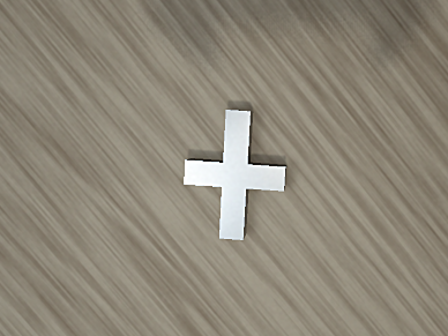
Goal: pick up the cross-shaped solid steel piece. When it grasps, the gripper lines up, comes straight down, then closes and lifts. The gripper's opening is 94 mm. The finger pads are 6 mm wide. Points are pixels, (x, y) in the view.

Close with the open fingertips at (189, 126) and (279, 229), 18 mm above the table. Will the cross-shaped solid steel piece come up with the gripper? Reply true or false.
false
